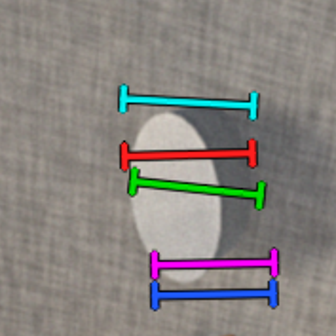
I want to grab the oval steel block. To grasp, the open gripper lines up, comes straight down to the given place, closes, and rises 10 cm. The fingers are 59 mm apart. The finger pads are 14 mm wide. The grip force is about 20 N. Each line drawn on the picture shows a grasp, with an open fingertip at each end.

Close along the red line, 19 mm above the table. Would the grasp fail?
No
